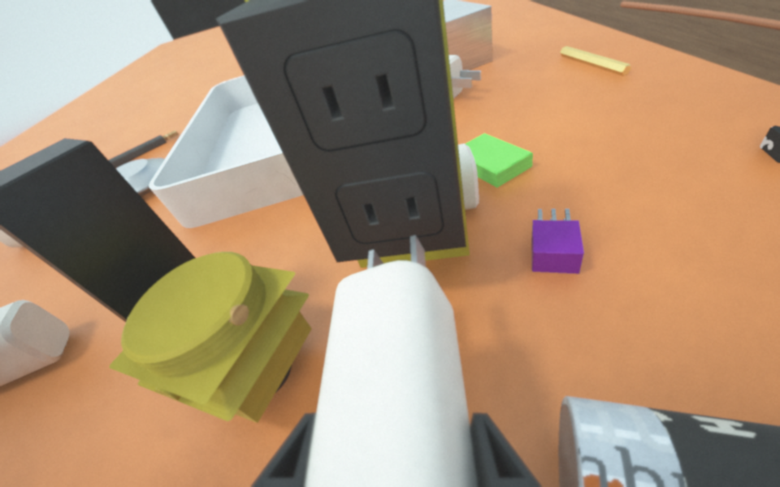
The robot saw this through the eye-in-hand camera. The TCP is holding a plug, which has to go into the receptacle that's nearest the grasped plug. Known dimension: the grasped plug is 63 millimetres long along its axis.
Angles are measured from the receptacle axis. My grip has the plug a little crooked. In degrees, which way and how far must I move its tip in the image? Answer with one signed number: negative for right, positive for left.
-2°

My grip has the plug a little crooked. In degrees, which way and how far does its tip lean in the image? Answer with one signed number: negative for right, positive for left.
2°

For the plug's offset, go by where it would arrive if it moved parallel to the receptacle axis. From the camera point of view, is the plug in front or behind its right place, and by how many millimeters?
Behind, 4.1 mm

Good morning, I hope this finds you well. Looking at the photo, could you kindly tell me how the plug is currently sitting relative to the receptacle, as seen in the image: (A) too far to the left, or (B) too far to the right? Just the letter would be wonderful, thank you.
B

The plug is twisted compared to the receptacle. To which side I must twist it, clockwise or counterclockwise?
Clockwise

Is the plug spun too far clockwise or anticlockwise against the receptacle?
anticlockwise

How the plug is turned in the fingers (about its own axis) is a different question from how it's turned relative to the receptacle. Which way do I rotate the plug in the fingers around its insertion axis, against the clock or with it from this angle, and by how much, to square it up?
With the clock, 26°

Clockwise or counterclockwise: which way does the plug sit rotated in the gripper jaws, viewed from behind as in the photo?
Counterclockwise
